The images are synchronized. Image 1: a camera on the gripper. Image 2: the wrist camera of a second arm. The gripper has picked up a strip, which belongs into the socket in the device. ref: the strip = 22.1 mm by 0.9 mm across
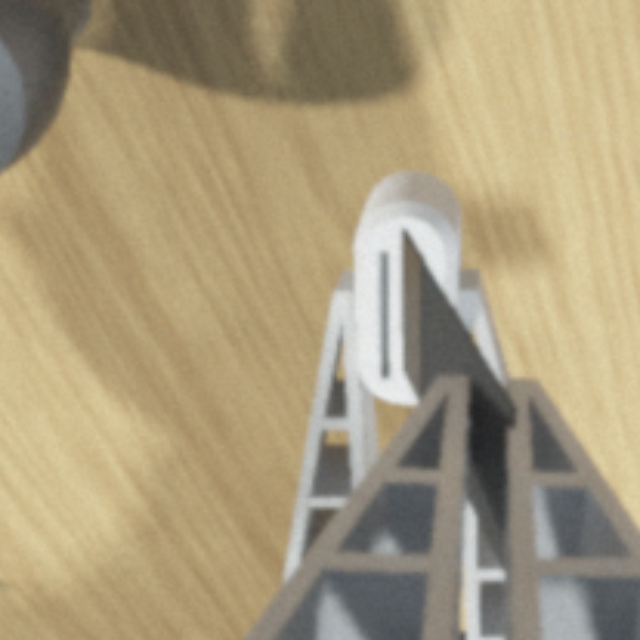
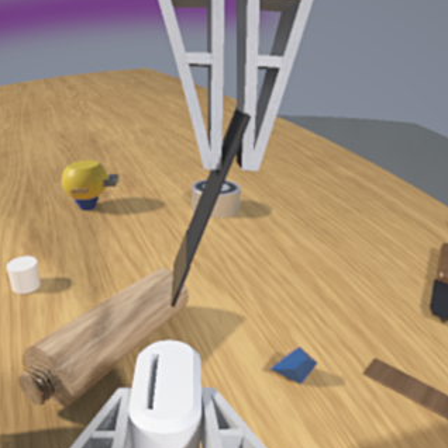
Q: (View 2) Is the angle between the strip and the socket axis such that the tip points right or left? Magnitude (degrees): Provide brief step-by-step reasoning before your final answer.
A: Tip at (174, 283)
30 mm back along its center line: (220, 165)
If it were straight, that would be at (172, 156)
The difference has a component of 47.5 px right
At about 4.78 px/mm, that's 47.5 / 4.78 = 9.9 mm
Its back end leans asin(9.9 / 30) = 19° that way, so its tip points left
Answer: 19° left
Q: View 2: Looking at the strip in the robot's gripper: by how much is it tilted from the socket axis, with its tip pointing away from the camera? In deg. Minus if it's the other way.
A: 4
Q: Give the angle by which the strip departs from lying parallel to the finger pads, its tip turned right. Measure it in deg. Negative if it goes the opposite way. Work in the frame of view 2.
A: -20
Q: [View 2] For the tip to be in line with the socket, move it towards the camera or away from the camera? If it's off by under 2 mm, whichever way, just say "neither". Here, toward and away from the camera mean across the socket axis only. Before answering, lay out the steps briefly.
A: View 2: tip at (174, 283), socket at (152, 377)
View 1: tip at (404, 301), socket at (384, 317)
Let g be the gap along the axis, d the offset away from view 2's camera, and s the offset to the right in view 2
s ≈ 5.4 mm
In view 2 it looks 21.8 mm out along the axis: 0.82 g + 0.58 d - 0.02 s = 21.8
In view 1 it looks -2.8 mm out along the axis: 0.47 g - 0.85 d - 0.23 s = -2.8
Solving: g = 18.3 mm, d = 11.9 mm
Answer: Towards
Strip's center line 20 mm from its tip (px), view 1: (446, 379)
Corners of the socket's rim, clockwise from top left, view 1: (378, 251), (389, 251), (390, 380), (380, 379)
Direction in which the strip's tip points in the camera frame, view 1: [-0.36, -0.52, 0.78]
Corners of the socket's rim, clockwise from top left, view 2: (152, 351), (159, 351), (153, 408), (145, 408)
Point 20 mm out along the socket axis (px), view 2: (149, 300)
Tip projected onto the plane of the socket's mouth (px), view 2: (174, 350)
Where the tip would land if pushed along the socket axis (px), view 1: (414, 247)
